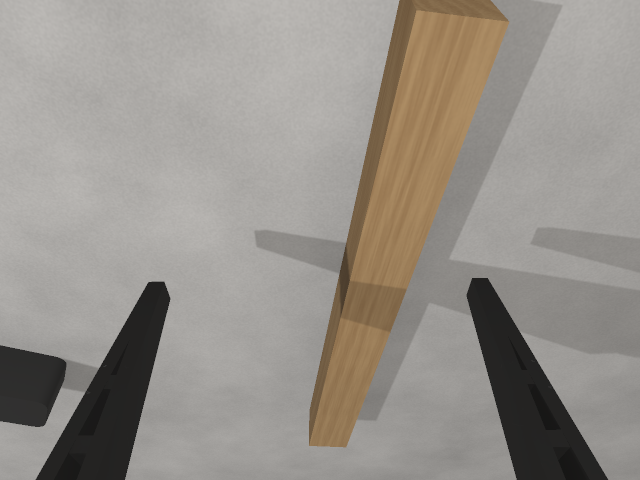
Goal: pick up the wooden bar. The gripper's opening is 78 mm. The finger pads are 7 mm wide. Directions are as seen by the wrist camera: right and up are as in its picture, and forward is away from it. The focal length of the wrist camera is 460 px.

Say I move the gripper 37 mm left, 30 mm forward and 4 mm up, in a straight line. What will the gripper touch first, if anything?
The wooden bar
